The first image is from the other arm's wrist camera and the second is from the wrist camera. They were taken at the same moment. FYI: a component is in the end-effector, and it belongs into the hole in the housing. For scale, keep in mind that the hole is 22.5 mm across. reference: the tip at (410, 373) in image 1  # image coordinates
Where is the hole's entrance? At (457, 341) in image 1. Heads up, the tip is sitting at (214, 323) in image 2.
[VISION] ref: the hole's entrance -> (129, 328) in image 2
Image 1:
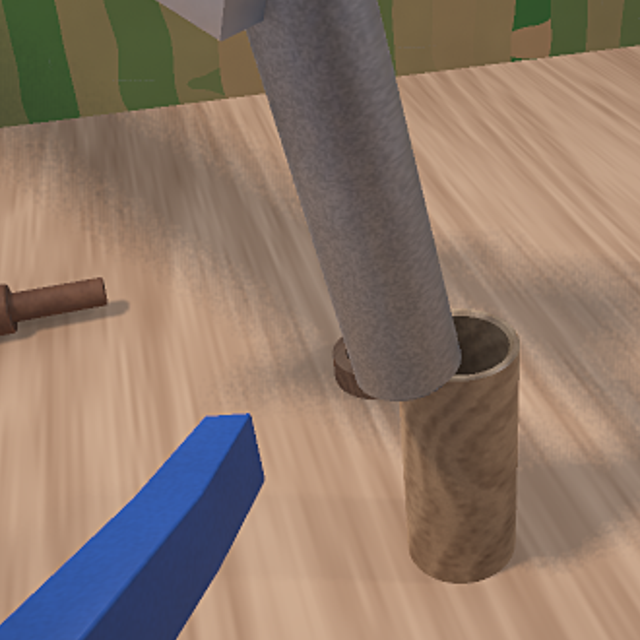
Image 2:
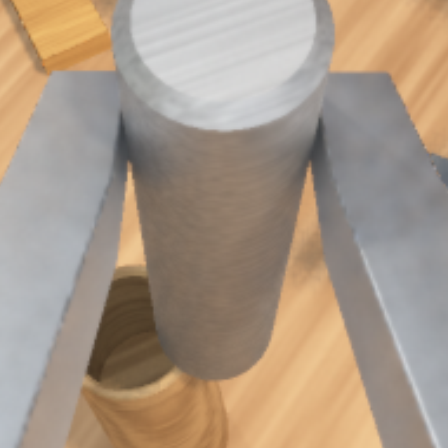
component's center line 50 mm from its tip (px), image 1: (349, 150)
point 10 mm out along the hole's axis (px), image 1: (457, 302)
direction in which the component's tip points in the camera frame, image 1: [0.17, 0.84, 0.52]
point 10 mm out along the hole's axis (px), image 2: (120, 307)
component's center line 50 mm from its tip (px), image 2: (217, 232)
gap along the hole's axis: 2 mm
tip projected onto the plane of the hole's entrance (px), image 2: (215, 327)
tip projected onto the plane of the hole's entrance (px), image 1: (411, 379)
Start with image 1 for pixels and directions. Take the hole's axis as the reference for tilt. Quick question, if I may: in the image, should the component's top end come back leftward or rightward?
It should come back 10° rightward.
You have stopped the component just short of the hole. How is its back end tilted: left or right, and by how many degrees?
Left, 10°
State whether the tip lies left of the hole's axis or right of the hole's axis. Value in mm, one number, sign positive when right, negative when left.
-10
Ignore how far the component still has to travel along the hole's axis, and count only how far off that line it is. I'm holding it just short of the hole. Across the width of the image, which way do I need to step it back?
To the right.
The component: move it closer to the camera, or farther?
Farther
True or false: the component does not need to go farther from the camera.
False
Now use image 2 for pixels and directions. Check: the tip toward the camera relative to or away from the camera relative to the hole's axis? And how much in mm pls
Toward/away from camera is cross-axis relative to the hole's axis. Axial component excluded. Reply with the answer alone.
toward, 6 mm
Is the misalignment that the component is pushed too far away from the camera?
No
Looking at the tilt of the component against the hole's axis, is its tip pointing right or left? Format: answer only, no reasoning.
left
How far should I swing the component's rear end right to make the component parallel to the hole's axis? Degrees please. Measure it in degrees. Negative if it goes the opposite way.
-3
